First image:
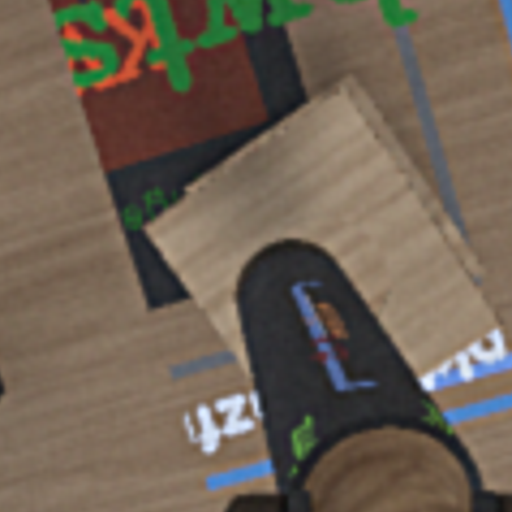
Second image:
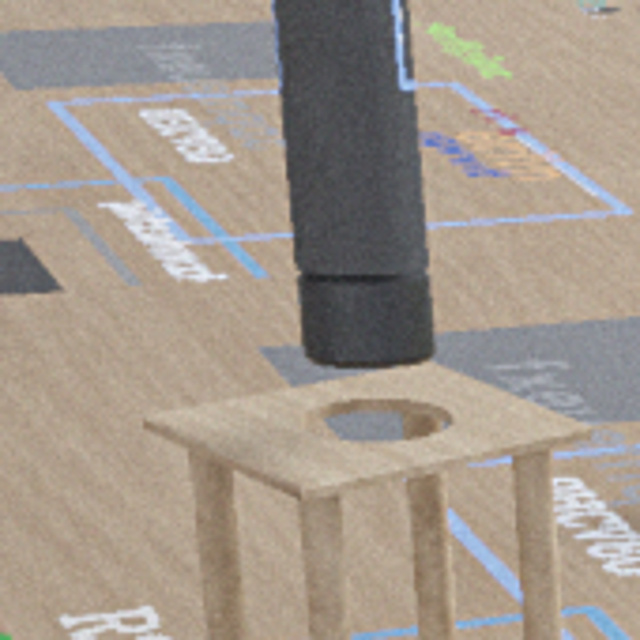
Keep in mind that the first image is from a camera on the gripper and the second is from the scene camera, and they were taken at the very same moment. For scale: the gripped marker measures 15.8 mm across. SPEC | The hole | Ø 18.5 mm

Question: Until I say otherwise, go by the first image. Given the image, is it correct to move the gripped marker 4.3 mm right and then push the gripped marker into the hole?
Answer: Not yet. Tilt the gripped marker's tail end 9° left, pivoting on its leading end. Then make that move, and slide it straight in.
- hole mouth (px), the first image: [325, 282]
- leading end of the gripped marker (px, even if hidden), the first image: [291, 294]
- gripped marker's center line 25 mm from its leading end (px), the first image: [309, 335]
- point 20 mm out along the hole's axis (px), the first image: [318, 312]
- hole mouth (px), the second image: [377, 420]
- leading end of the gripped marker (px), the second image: [370, 361]
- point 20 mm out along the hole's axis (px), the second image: [364, 262]
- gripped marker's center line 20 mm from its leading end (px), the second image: [356, 195]
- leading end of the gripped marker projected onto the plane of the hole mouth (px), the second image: [376, 430]
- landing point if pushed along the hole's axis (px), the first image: [295, 281]
